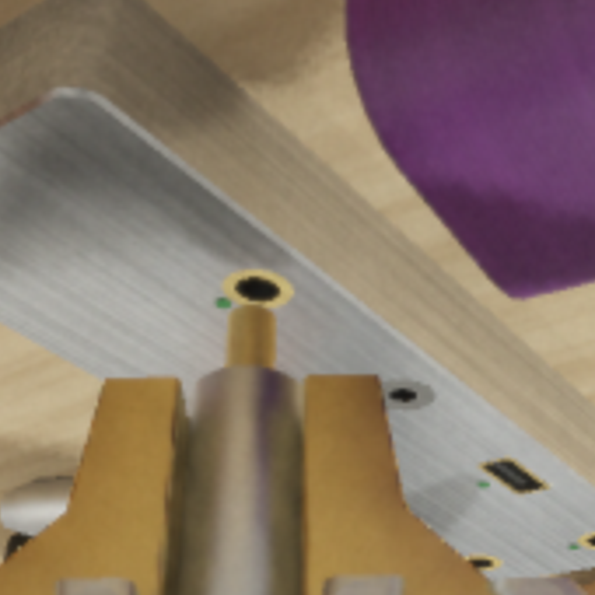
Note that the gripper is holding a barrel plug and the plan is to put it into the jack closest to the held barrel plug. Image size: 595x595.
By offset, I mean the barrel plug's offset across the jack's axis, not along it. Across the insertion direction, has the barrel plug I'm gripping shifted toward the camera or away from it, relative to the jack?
It has shifted toward the camera.
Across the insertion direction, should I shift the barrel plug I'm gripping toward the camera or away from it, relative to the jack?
I should shift it away from the camera.
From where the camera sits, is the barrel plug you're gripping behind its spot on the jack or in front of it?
In front
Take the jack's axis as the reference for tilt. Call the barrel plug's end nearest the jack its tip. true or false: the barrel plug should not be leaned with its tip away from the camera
true
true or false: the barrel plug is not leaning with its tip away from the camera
false
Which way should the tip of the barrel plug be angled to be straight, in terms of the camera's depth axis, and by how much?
Toward the camera, 5.0°
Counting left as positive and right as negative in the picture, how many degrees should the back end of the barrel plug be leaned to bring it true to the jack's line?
3.4°
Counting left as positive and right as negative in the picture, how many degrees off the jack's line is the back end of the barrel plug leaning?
-3.4°
